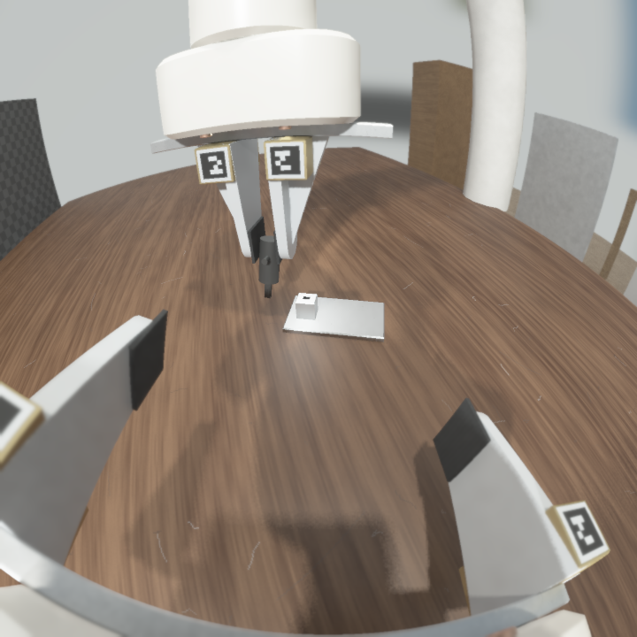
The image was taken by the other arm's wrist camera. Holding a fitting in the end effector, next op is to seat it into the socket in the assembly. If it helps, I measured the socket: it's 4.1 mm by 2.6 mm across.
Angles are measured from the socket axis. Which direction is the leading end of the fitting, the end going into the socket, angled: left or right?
left

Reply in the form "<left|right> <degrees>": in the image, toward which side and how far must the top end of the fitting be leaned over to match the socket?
left 9

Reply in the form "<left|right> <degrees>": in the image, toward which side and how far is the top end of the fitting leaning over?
right 9

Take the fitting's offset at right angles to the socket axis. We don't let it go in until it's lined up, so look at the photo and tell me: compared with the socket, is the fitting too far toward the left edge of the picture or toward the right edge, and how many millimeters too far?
Toward the left edge, 22 mm

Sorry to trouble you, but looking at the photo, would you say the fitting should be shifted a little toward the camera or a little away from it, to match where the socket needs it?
toward

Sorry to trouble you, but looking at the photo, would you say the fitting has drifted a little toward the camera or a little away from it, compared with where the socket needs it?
away

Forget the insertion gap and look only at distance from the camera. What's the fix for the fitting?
Move it toward the camera.

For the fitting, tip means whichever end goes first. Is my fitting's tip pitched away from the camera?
No.
